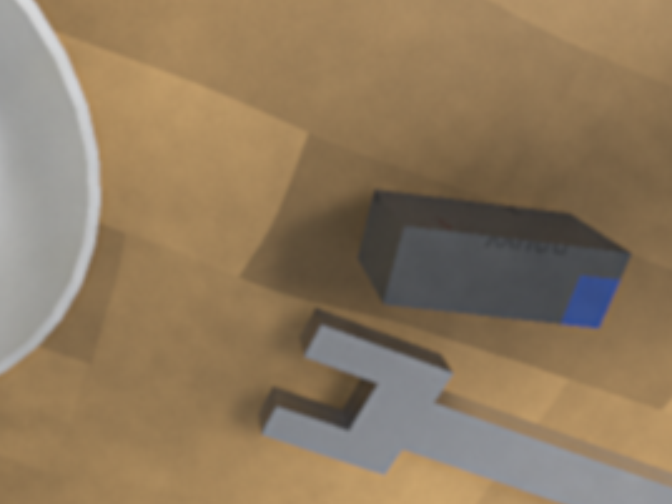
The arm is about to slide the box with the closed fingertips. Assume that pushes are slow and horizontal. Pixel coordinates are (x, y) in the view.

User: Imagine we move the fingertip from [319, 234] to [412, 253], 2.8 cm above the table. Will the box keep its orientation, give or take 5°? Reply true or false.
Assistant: true
